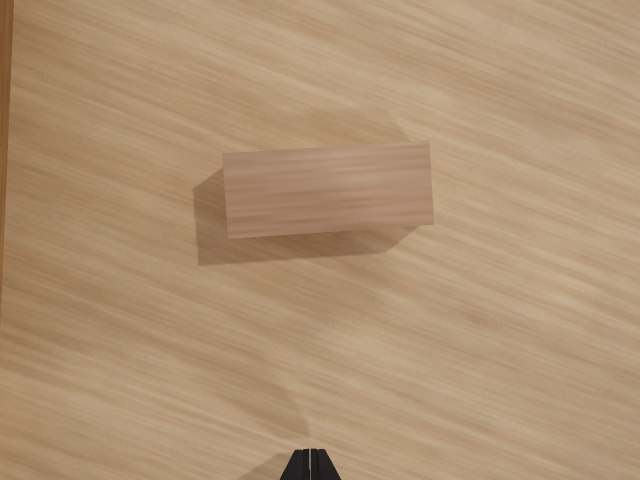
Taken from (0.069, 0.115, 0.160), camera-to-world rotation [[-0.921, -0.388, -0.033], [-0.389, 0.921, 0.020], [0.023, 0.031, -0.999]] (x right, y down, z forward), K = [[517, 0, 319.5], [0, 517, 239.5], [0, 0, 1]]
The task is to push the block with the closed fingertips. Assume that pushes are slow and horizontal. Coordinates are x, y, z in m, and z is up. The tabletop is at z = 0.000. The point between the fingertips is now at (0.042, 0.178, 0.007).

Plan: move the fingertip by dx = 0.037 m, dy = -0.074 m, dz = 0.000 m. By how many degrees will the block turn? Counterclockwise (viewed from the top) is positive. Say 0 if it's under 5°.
-28
